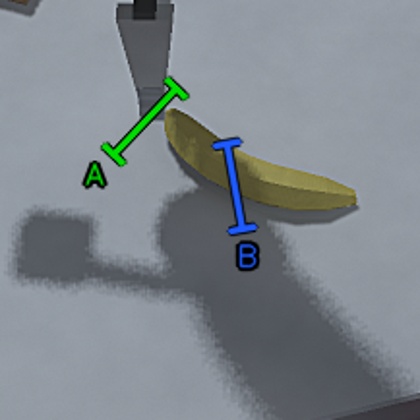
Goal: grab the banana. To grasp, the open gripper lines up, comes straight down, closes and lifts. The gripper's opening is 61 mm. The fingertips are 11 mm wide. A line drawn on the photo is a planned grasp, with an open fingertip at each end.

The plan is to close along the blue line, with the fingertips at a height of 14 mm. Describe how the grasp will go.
A finger hits the banana on the way in.
